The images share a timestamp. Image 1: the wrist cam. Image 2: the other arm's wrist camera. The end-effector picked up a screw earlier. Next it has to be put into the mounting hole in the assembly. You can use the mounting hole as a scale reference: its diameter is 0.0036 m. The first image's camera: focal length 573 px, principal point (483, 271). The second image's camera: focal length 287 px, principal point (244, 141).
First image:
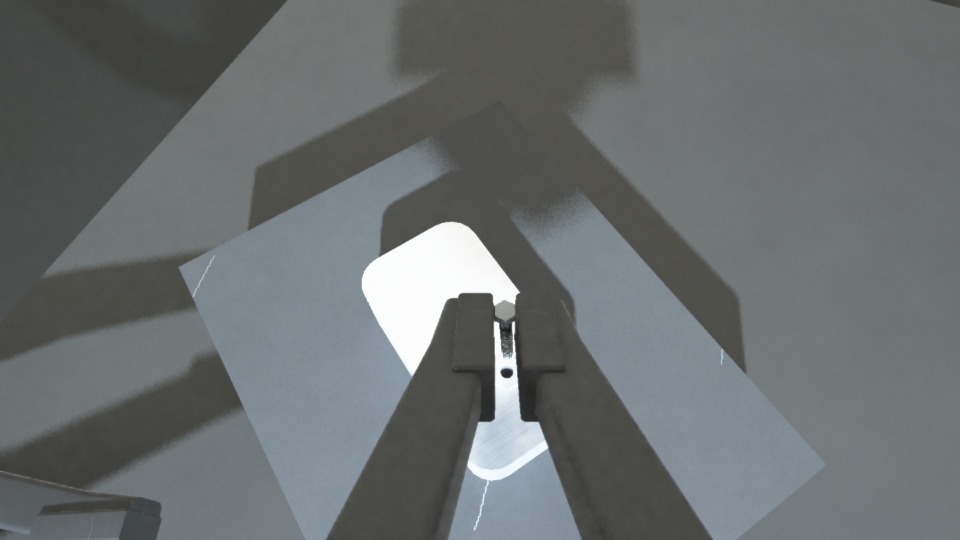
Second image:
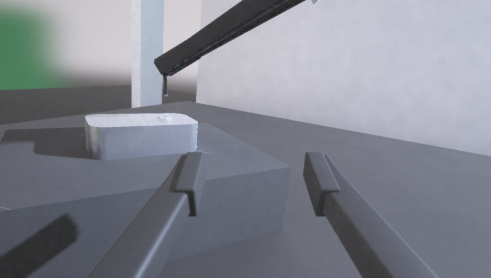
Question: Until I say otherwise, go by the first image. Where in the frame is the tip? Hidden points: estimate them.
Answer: (507, 354)
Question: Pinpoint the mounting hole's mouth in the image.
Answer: (506, 372)
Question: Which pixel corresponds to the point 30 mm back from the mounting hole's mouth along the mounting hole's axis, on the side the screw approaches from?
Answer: (508, 332)
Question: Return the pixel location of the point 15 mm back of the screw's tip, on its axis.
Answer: (506, 330)
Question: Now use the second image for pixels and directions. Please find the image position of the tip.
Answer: (165, 95)
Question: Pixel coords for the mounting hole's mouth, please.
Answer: (164, 116)
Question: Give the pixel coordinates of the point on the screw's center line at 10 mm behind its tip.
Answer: (165, 81)
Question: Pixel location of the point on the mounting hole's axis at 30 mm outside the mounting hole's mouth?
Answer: (165, 74)
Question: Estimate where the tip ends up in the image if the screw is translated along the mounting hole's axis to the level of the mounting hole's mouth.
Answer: (164, 116)
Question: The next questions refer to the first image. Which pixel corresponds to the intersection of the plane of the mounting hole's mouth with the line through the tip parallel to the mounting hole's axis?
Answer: (506, 372)
